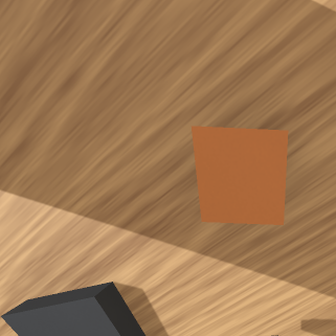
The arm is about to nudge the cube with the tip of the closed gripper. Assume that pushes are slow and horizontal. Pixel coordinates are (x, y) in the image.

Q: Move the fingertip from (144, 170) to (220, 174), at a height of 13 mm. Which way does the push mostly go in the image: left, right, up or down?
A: right

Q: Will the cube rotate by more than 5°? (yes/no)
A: no
